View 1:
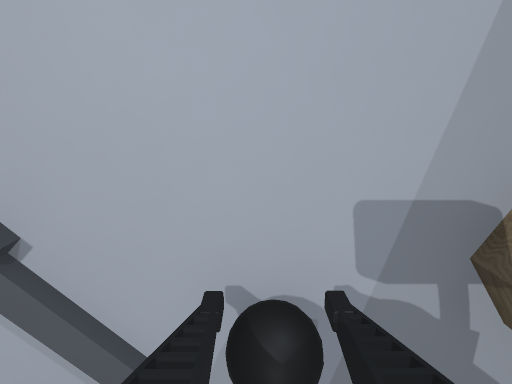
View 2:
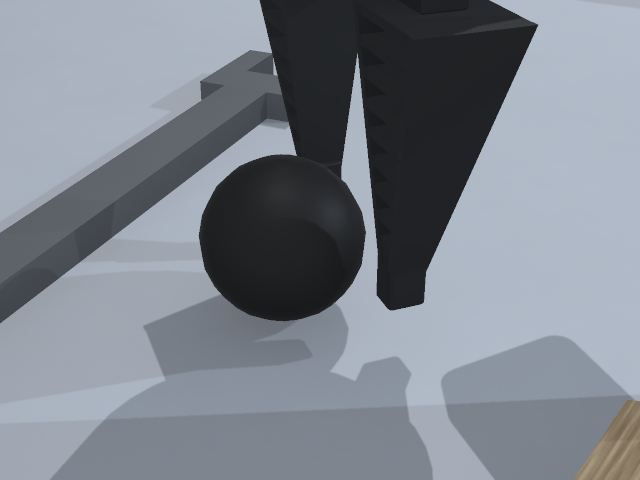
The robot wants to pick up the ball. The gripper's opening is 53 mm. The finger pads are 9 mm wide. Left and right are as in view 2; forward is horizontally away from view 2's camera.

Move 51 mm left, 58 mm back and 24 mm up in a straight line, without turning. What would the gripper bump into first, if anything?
The ball
